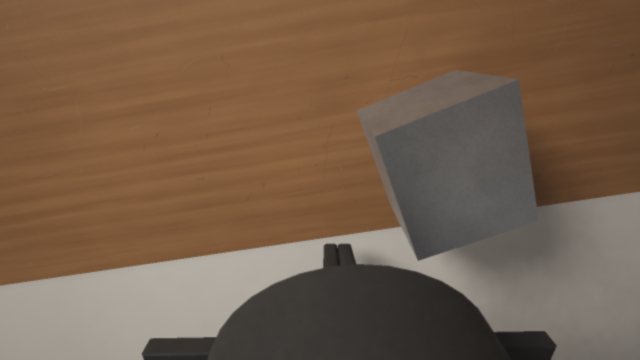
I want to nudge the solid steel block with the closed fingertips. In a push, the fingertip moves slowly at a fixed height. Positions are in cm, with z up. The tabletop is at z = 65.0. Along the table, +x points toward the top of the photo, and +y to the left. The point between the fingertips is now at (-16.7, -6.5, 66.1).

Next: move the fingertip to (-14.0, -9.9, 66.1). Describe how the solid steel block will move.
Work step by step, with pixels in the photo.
The push goes from (337, 247) to (414, 196).
In the photo, it goes mostly right.
The center of mass is at (437, 159). Projected to the push's height, it's at (429, 152).
The push's line passes below the center of mass.
Pushing right, below the center of mass, turns it counterclockwise.
Answer: It slides, and turns counterclockwise by about 25° (seen from above).
